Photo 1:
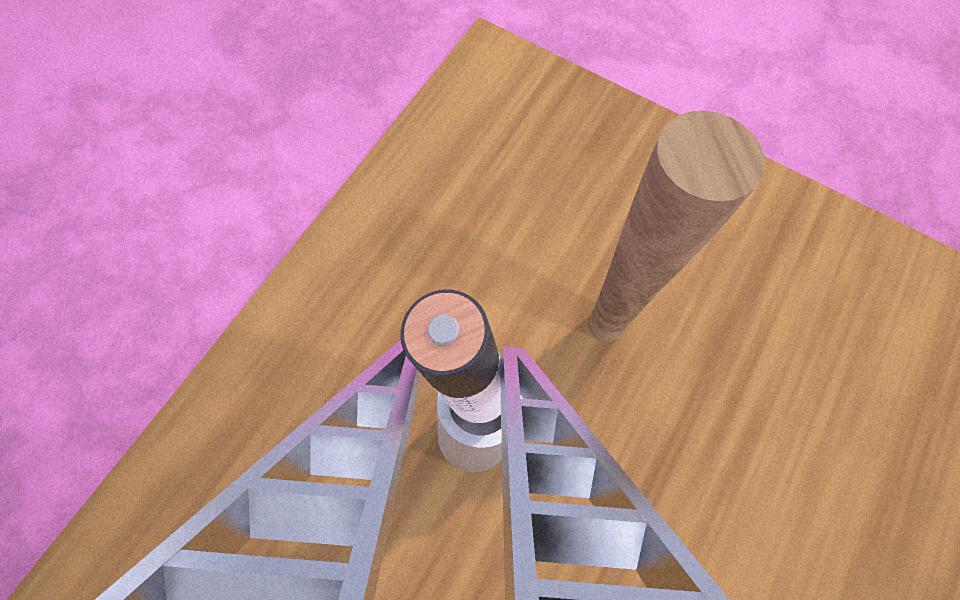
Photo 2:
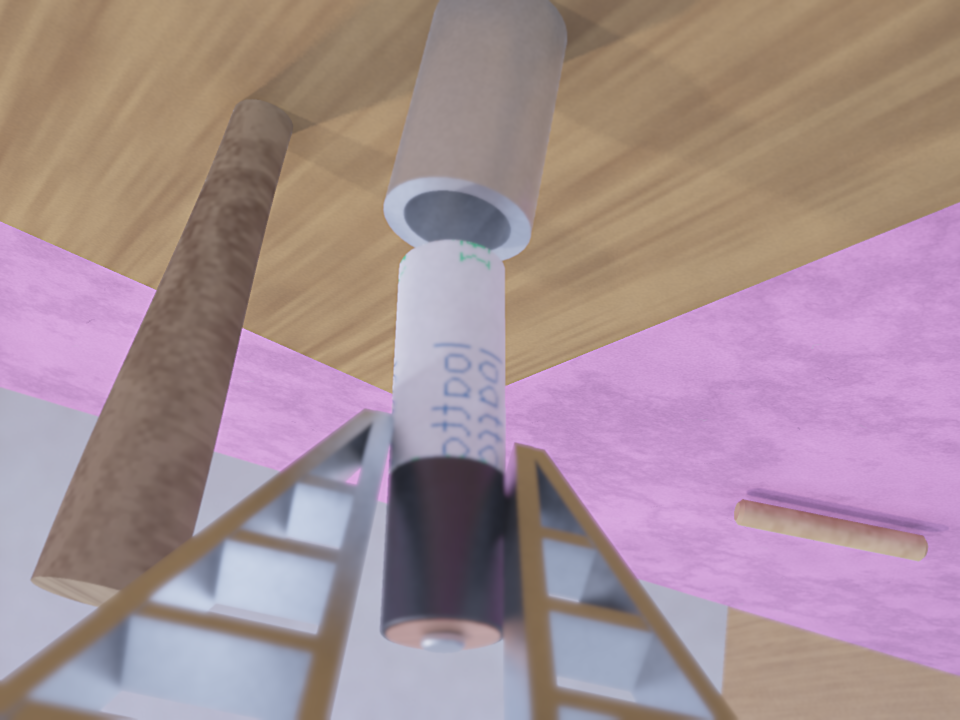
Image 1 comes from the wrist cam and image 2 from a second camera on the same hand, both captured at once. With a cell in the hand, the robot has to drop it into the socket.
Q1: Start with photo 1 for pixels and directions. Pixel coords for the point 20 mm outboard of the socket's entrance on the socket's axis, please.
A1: (485, 379)
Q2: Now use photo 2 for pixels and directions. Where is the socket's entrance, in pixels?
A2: (457, 222)
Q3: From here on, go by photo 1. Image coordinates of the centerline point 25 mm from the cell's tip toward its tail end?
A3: (464, 366)
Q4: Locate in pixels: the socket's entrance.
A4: (480, 403)
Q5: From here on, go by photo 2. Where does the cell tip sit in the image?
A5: (452, 268)
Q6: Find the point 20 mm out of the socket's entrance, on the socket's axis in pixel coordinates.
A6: (428, 350)
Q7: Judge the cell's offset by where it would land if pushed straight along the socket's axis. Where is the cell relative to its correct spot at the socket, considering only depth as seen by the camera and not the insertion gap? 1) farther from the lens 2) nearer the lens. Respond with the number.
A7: 1
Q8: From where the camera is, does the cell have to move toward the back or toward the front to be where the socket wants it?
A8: front
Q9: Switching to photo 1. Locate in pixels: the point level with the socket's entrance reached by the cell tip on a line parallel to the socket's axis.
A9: (477, 399)
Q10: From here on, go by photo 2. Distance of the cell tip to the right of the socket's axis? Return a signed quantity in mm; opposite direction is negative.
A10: 0.7
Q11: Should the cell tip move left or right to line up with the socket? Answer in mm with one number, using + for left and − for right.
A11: 0.7
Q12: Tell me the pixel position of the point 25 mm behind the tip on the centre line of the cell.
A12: (448, 435)
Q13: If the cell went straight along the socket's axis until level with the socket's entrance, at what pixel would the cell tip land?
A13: (461, 227)
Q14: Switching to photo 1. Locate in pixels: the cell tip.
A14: (479, 391)
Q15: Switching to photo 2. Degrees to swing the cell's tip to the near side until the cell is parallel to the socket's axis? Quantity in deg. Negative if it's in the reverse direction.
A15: 4.9
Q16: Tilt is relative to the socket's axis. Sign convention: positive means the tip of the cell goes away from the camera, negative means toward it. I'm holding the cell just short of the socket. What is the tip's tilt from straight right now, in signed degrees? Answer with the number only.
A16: 4.9
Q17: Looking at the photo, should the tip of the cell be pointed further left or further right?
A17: It should be pointed further right.
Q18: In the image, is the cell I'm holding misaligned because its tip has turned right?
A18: No
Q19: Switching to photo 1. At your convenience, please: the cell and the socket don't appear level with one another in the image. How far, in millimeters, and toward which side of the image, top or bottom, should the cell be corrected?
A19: Toward the bottom, 0.9 mm
